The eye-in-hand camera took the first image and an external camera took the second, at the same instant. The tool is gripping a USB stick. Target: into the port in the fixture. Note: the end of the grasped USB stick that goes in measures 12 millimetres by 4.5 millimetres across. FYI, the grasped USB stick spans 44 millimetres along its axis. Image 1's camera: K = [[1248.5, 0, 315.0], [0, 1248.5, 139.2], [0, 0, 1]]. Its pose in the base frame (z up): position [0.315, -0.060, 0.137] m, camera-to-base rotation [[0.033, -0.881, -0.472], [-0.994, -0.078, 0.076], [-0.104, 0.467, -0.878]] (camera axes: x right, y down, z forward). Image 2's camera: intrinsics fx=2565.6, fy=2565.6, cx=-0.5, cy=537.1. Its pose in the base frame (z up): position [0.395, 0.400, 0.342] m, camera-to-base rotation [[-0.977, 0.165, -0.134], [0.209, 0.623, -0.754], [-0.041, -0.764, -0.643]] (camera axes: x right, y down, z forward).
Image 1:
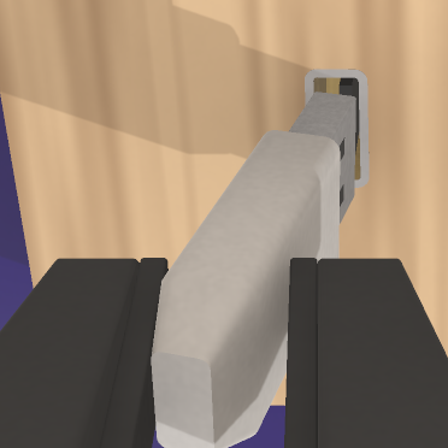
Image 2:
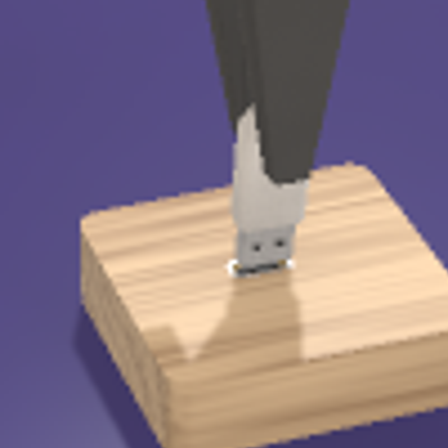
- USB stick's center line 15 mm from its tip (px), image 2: (268, 206)
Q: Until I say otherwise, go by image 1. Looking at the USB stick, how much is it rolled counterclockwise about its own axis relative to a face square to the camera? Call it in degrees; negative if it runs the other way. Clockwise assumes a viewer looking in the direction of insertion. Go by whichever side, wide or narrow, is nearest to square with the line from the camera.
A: 26
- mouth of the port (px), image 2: (259, 265)
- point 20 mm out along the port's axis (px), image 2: (262, 188)
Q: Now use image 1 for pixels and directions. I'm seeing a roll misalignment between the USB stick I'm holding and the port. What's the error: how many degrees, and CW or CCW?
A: 2° CW
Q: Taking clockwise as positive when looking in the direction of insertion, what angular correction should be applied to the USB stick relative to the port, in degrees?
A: -2°
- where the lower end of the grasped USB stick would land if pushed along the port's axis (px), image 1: (336, 135)
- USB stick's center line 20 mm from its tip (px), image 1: (277, 243)
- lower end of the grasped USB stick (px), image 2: (263, 257)
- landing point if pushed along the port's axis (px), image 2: (262, 264)
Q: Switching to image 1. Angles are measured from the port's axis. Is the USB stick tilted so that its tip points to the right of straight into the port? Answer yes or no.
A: yes
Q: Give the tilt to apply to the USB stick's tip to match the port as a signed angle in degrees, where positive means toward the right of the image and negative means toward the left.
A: -10°
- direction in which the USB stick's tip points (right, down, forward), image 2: [0.00, 0.64, 0.77]
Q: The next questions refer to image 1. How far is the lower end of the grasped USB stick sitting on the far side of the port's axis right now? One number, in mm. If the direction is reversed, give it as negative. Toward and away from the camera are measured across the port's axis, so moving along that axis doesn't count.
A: 0.7
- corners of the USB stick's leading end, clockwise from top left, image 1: (314, 90), (356, 95), (354, 197), (314, 191)
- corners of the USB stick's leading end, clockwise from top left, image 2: (234, 255), (285, 245), (292, 259), (240, 268)
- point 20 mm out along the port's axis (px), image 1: (318, 229)
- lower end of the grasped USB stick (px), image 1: (335, 144)
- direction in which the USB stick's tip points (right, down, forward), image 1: [0.28, -0.45, 0.85]
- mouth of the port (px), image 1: (337, 129)
